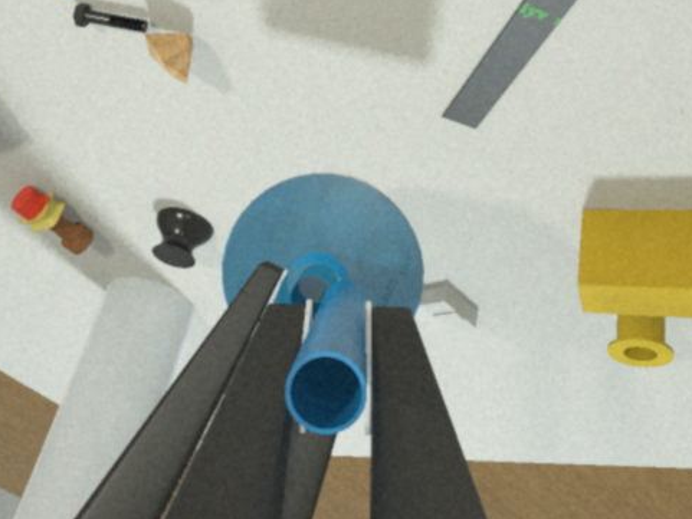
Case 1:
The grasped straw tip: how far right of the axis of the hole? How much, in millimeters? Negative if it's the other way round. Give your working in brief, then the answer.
Tip at [344, 301], hole at [312, 298]
Gap along the axis ≈ 25.4 mm
Pushed straight in, it lands at [346, 286]
Its miss has a component of 34.3 px right
Scale that way ≈ 3.78 px/mm
Offset = 34.3 / 3.78 = 9.1 mm
Final answer: 9.1

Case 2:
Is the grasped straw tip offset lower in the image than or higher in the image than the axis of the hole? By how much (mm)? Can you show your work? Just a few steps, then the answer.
Tip at [344, 301], hole at [312, 298]
Gap along the axis ≈ 25.4 mm
Pushed straight in, it lands at [346, 286]
Its miss has a component of 12.0 px up in the image
Scale that way ≈ 3.77 px/mm
Offset = 12.0 / 3.77 = 3.2 mm
Final answer: Higher, 3.2 mm

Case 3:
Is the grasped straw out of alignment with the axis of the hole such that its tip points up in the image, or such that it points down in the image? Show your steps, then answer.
Tip at [344, 301]
50 mm back along its center line: [338, 331]
If it were straight, that would be at [338, 343]
The difference has a component of 11.9 px up in the image
At about 5.59 px/mm, that's 11.9 / 5.59 = 2.1 mm
Its tail end leans asin(2.1 / 50) = 2° that way, so its tip points down in the image
Final answer: Down

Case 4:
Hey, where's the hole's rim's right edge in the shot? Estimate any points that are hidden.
[334, 298]

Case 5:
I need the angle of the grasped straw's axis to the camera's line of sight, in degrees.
6 degrees

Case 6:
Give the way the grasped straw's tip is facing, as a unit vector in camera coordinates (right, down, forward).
[0.09, 0.04, 1.00]

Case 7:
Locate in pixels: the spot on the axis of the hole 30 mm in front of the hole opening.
[304, 317]

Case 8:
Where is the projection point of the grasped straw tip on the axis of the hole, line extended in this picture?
[306, 314]

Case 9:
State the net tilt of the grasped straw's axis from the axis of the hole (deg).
2 degrees
